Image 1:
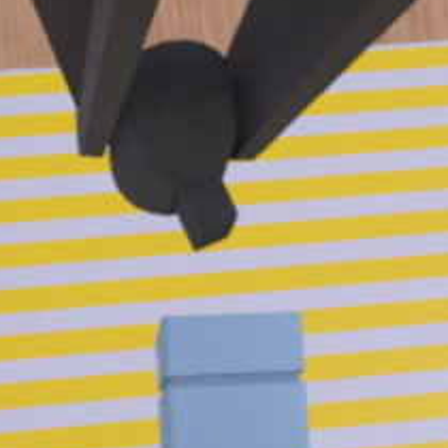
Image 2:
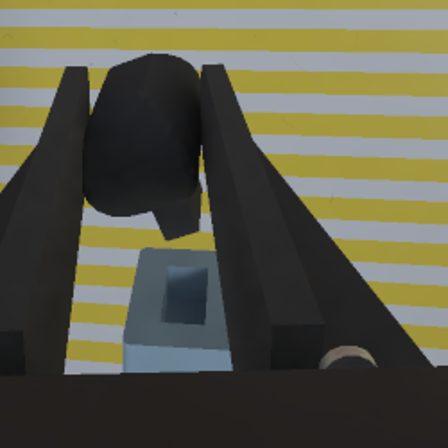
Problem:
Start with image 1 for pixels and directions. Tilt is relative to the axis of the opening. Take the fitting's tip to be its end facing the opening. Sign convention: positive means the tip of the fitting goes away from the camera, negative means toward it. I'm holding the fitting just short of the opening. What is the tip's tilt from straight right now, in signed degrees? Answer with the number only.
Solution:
3.1
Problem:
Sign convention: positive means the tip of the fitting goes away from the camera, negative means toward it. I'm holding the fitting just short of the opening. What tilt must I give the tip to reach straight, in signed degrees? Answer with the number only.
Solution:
-3.1
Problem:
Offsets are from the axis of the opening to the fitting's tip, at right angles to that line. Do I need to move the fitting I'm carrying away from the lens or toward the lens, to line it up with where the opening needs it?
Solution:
I need to move it toward the lens.
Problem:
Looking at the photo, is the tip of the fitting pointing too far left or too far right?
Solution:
It's pointing too far right.
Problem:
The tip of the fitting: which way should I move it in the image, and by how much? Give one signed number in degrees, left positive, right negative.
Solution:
21.8°
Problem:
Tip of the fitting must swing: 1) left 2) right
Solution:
1
